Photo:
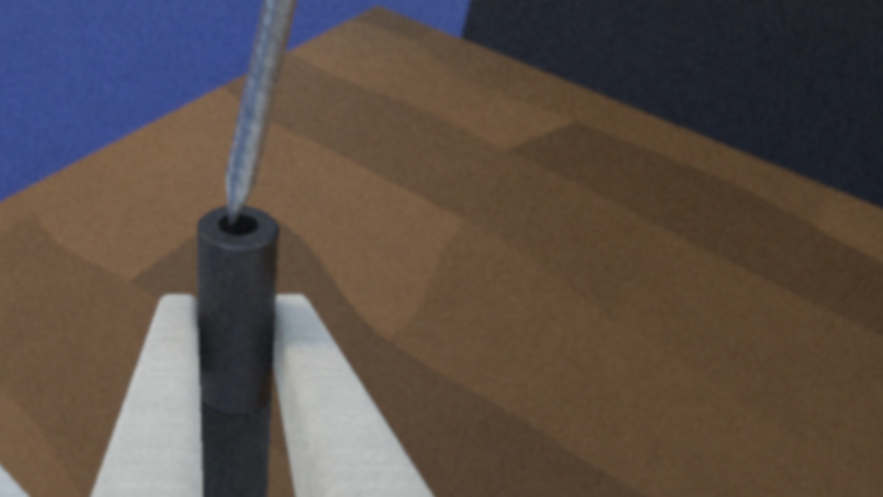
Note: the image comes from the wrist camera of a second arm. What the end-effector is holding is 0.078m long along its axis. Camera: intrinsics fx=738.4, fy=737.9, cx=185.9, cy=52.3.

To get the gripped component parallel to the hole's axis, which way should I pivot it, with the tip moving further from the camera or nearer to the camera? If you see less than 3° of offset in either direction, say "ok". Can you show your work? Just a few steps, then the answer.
If it were straight, the gripped component would be seen about 59° from end-on
It's seen about 65° from end-on
Its tail end leans 65 - 59 = 6° further from the camera, so its tip points nearer to the camera
Final answer: Further
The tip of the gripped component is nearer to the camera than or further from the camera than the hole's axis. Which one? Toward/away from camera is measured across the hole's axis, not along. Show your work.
Tip at (231, 223), hole at (238, 224)
Gap along the axis ≈ 0.7 mm
Pushed straight in, it lands at (231, 227)
Its miss has a component of 3.5 px nearer to the camera
Scale that way ≈ 3.83 px/mm
Offset = 3.5 / 3.83 = 0.9 mm
Final answer: Nearer
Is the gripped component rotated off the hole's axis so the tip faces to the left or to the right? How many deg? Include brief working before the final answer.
Tip at (231, 223)
20 mm back along its center line: (260, 87)
If it were straight, that would be at (234, 89)
The difference has a component of 26.8 px to the right
At about 7.6 px/mm, that's 26.8 / 7.6 = 3.5 mm
Its tail end leans asin(3.5 / 20) = 10° that way, so its tip points to the left
Final answer: Left, 10°
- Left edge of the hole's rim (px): (217, 223)
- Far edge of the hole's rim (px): (238, 213)
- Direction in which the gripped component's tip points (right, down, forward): [-0.18, 0.96, 0.22]
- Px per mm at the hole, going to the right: 7.1
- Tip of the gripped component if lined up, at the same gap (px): (238, 219)
